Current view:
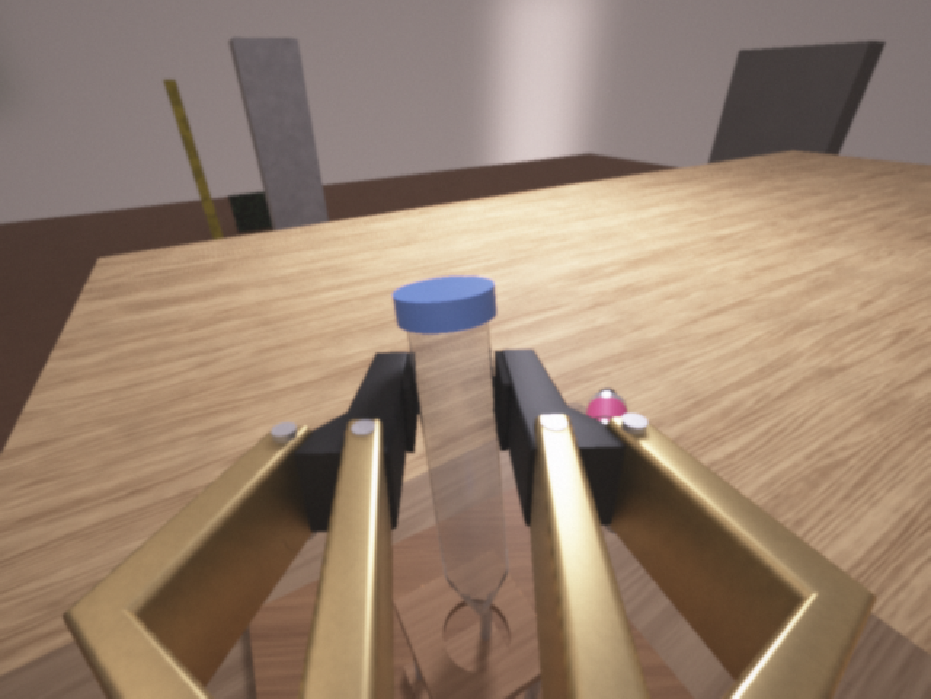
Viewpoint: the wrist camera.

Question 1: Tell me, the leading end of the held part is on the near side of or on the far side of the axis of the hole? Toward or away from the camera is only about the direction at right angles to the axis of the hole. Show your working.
Tip at (480, 607), hole at (476, 633)
Gap along the axis ≈ 1.8 mm
Pushed straight in, it lands at (480, 610)
Its miss has a component of 23.1 px to the far side
Scale that way ≈ 3.22 px/mm
Offset = 23.1 / 3.22 = 7.2 mm
Answer: far side

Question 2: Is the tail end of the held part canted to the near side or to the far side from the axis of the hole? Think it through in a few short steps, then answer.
Tip at (480, 607)
50 mm back along its center line: (466, 488)
If it were straight, that would be at (483, 511)
The difference has a component of 24.9 px to the far side
At about 2.9 px/mm, that's 24.9 / 2.9 = 8.6 mm
Its tail end leans asin(8.6 / 50) = 10° that way, so its tip points to the near side
Answer: far side

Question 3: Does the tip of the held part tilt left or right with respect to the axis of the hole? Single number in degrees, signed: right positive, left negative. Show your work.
Tip at (480, 607)
50 mm back along its center line: (466, 488)
If it were straight, that would be at (483, 511)
The difference has a component of 18.0 px left
At about 3.49 px/mm, that's 18.0 / 3.49 = 5.2 mm
Its tail end leans asin(5.2 / 50) = 6° that way, so its tip points right
Answer: 6

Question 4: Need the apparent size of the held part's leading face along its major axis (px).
15

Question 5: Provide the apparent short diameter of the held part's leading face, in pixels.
14

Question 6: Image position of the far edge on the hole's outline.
(477, 598)

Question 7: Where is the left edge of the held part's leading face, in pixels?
(472, 607)

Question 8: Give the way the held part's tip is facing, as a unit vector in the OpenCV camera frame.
[0.11, 0.93, 0.36]

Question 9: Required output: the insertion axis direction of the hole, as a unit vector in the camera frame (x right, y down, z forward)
[0.02, 0.85, 0.52]
